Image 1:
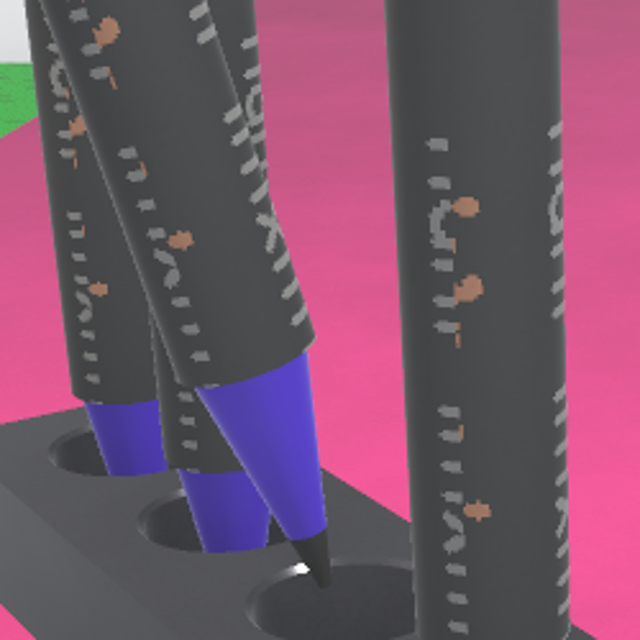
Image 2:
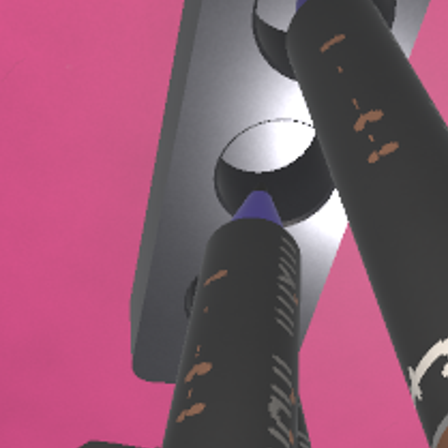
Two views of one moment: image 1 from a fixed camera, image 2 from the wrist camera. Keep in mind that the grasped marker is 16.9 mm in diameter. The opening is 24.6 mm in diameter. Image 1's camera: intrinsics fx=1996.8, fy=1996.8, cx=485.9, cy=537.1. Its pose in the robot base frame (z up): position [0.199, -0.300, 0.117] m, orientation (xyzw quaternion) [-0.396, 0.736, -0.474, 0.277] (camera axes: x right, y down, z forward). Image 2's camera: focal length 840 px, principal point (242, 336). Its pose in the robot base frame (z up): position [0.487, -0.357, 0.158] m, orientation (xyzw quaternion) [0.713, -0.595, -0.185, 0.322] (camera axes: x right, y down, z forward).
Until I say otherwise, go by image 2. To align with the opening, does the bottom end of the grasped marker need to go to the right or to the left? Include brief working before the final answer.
Leading end at (261, 185), opening at (277, 176)
Gap along the axis ≈ 3.1 mm
Pushed straight in, it lands at (259, 177)
Its miss has a component of 17.2 px to the left
Scale that way ≈ 4.89 px/mm
Offset = 17.2 / 4.89 = 3.5 mm
Answer: Right
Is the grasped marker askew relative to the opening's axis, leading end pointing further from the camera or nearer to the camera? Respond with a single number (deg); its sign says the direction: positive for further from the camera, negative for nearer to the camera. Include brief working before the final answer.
Leading end at (261, 185)
50 mm back along its center line: (244, 323)
If it were straight, that would be at (304, 358)
The difference has a component of 42.2 px nearer to the camera
At about 4.58 px/mm, that's 42.2 / 4.58 = 9.2 mm
Its back end leans asin(9.2 / 50) = 11° that way, so its leading end points further from the camera
Answer: +11
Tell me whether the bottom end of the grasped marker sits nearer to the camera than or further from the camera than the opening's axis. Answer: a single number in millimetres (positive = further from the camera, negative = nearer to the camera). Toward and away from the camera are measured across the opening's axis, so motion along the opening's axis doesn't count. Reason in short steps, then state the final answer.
Image 2: leading end at (261, 185), opening at (277, 176)
Image 1: leading end at (325, 584), opening at (349, 598)
Let g be the gap along the axis, d the offset away from image 2's camera, and s the offset to the right in image 2
s ≈ -3.5 mm
In image 2 it looks 0.8 mm out along the axis: 0.55 g + 0.83 d + 0.02 s = 0.8
In image 1 it looks 1.9 mm out along the axis: 0.91 g - 0.25 d + 0.34 s = 1.9
Solving: g = 3.1 mm, d = -1.0 mm
Answer: -1.0
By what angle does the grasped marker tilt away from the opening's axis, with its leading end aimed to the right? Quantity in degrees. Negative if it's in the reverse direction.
+8
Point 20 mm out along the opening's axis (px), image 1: (340, 448)
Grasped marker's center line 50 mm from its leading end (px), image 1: (192, 201)
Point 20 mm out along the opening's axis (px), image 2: (292, 234)
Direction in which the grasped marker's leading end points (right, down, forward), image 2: [0.07, -0.57, 0.82]
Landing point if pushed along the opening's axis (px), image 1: (327, 607)
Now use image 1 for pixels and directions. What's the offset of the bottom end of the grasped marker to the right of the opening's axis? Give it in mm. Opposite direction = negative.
-2.9
